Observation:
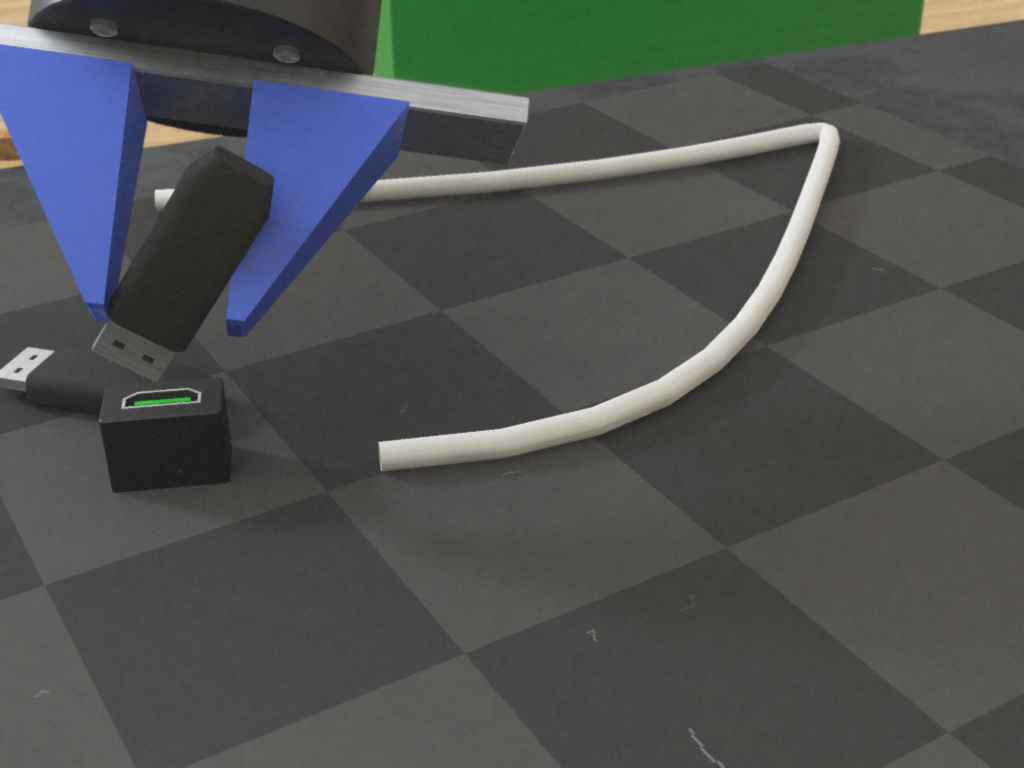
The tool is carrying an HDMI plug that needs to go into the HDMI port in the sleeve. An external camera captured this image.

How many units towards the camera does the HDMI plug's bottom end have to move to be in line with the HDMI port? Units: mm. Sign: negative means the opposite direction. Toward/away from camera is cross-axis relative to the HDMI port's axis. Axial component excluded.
-1.9
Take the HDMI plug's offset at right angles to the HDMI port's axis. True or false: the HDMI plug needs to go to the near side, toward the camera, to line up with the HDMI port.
False
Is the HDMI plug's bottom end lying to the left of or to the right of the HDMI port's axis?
left
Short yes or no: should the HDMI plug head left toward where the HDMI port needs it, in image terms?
No
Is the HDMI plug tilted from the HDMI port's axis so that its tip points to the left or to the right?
left
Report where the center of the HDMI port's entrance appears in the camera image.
[162, 397]
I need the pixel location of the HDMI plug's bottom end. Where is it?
[125, 361]
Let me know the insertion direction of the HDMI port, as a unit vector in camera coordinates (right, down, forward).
[0.01, 0.86, 0.51]
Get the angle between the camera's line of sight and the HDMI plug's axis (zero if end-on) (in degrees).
58
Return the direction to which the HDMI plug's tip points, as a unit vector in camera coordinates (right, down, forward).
[-0.56, 0.73, 0.40]
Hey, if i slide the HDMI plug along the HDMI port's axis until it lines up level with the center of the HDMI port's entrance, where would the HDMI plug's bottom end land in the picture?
[133, 407]
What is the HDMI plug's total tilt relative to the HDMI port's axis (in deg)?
34
